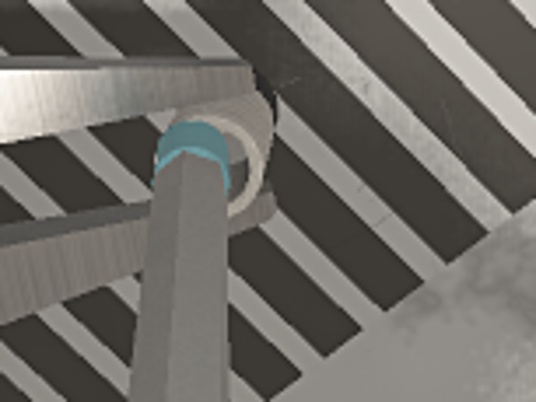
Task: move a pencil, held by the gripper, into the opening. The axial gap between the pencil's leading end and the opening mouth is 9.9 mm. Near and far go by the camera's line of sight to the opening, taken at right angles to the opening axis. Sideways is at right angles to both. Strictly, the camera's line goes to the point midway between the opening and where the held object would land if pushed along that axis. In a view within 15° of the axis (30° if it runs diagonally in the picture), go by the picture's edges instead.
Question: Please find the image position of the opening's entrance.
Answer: (207, 170)
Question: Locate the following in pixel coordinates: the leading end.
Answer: (192, 151)
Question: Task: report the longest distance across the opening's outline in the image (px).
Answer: 84 px
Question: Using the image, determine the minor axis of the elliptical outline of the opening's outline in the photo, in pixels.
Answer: 79 px
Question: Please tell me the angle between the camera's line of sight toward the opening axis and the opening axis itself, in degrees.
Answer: 18 degrees
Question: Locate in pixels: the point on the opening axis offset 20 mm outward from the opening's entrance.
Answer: (190, 213)
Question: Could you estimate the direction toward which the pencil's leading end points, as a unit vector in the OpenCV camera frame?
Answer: [0.04, -0.36, 0.93]
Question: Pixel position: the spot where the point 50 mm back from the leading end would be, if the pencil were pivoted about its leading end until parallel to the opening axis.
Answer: (133, 281)
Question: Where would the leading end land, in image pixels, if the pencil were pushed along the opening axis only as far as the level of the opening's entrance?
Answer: (201, 132)
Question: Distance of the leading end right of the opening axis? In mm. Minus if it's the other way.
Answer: -3.0
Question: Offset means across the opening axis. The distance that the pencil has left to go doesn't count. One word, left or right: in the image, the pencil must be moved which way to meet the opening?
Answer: right
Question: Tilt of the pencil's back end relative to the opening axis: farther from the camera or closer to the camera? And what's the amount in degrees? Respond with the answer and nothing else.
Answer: farther, 1 degree
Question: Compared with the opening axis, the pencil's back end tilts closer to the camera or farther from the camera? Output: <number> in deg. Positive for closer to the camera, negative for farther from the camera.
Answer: -1
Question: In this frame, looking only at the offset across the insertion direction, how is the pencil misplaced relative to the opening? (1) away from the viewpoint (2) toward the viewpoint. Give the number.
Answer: 2
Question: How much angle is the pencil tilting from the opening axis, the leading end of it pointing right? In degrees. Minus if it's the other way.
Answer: -7
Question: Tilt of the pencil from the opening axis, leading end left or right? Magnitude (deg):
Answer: left, 7 degrees
